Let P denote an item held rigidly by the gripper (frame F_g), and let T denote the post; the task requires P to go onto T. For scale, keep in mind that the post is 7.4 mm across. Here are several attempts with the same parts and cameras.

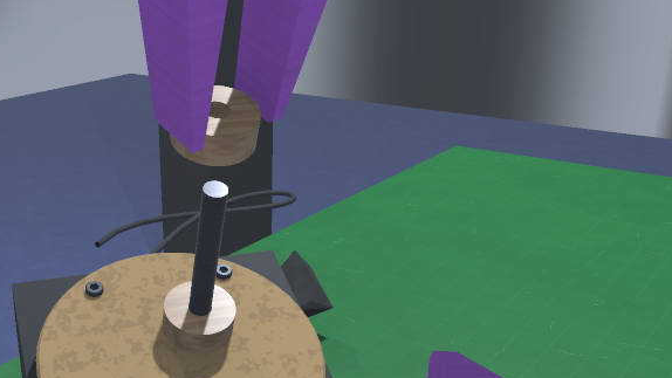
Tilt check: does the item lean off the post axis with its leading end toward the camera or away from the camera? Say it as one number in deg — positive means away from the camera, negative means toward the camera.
0

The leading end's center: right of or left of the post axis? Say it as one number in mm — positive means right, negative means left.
-2

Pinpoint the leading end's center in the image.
[213, 140]

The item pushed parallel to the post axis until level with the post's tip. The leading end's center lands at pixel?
[207, 182]

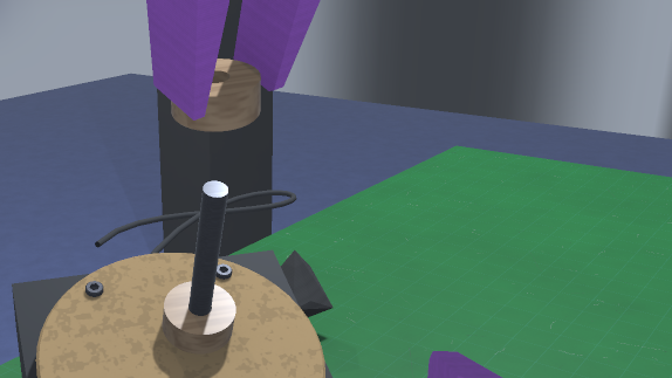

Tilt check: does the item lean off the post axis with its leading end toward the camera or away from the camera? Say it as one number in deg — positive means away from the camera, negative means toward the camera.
-8

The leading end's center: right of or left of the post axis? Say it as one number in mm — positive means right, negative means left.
-3

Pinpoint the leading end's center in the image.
[215, 111]

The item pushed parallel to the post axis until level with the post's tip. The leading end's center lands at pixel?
[207, 181]

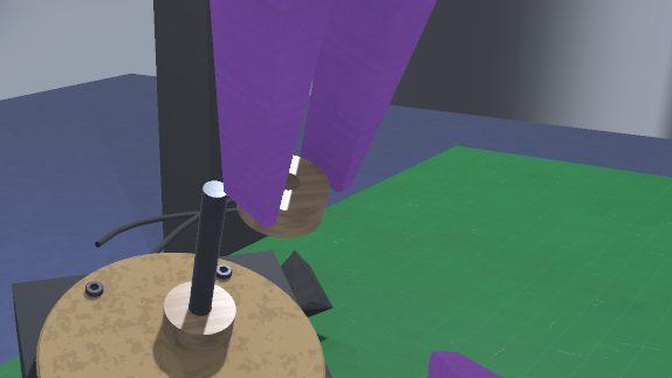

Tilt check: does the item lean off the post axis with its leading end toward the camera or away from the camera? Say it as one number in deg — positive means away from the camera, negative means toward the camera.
0

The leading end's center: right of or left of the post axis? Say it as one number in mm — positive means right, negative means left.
19

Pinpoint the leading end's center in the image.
[279, 209]

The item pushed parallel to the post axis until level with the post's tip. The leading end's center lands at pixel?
[277, 221]

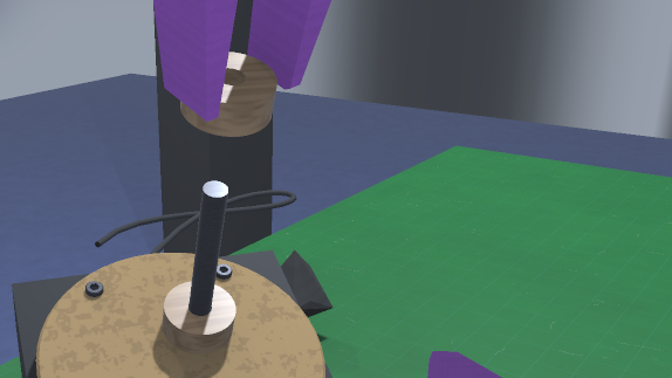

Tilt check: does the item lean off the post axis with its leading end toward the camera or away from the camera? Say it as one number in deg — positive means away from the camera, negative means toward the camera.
0

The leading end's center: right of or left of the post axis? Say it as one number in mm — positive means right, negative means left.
0

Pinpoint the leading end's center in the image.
[225, 110]

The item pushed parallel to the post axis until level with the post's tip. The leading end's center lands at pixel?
[214, 196]

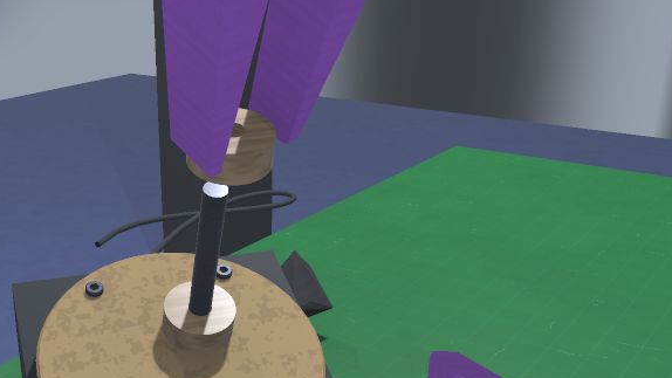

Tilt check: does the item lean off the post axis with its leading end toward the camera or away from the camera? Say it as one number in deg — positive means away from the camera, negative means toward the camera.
-4

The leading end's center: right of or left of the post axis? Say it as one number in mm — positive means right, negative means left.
3

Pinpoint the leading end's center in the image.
[229, 161]

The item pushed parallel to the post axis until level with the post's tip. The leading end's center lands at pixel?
[224, 194]

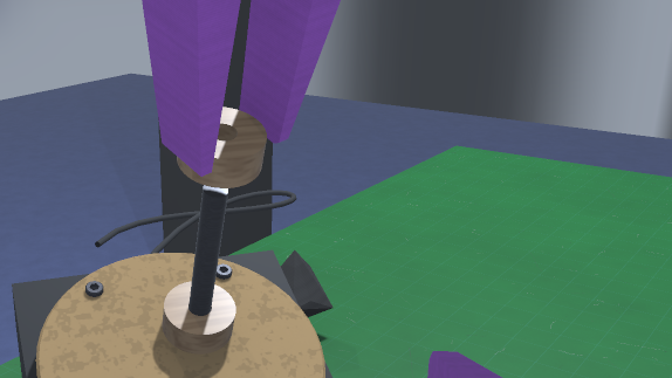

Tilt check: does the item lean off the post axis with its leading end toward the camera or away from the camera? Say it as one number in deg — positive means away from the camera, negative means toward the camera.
0

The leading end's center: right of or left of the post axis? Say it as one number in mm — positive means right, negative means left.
0

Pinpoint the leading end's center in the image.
[219, 161]

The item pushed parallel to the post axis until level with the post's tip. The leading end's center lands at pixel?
[215, 189]
